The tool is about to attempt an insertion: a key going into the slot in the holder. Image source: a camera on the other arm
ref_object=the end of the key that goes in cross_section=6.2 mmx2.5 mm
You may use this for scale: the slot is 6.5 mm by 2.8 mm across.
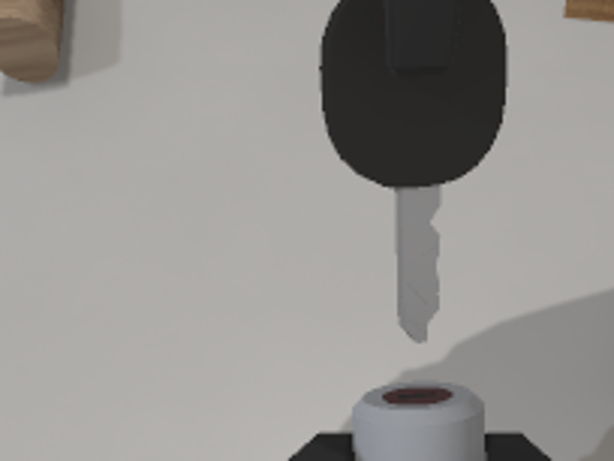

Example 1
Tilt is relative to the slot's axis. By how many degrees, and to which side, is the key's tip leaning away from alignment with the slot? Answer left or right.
2 degrees, left
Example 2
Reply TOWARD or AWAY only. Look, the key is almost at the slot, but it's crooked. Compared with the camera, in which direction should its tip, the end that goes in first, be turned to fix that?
TOWARD
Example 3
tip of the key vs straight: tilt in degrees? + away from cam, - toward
+12°
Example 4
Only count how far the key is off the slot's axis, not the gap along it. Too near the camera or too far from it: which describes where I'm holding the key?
Too near the camera.
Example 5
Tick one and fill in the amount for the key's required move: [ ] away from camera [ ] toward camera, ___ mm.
Away from camera, 4 mm
